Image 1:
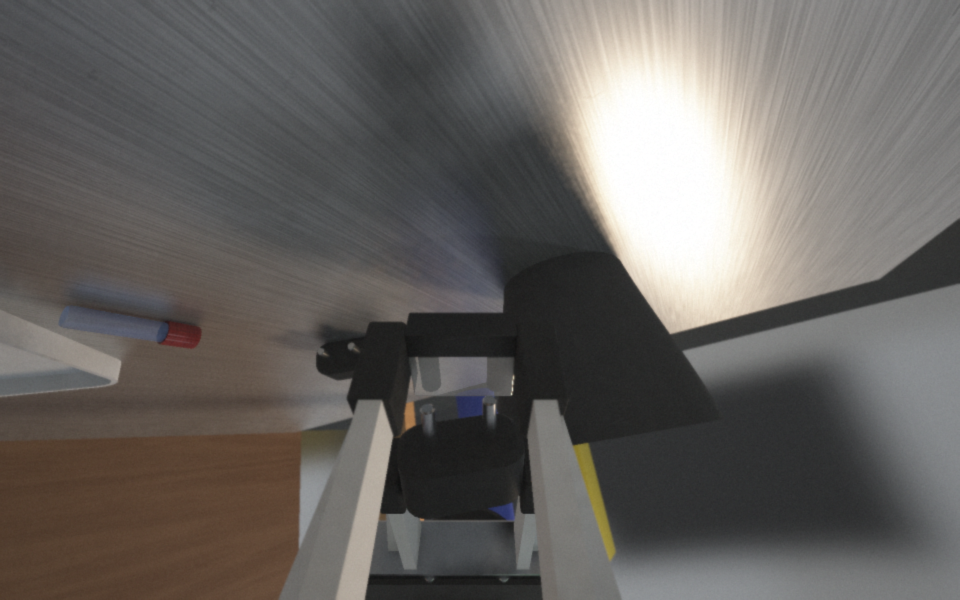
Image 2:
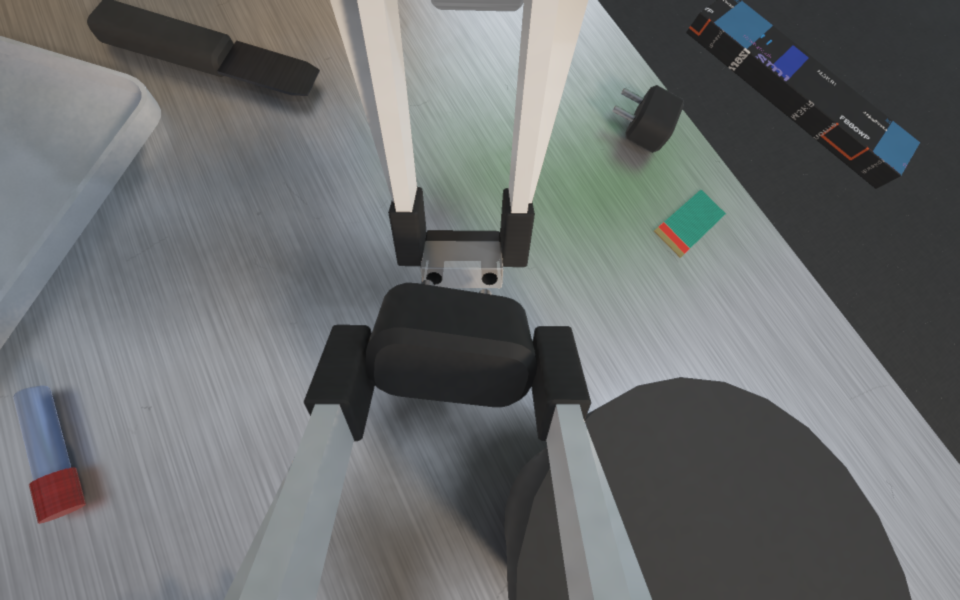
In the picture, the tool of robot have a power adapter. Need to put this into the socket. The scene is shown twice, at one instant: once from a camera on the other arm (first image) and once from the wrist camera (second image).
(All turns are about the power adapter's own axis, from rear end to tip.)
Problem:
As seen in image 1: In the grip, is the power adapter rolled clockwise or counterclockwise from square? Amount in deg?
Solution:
10.1 degrees counterclockwise
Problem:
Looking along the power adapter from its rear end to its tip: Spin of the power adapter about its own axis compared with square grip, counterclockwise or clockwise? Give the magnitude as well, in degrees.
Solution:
10.1 degrees clockwise
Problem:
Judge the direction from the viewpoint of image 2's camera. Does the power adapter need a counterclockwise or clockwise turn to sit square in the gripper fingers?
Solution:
Counterclockwise
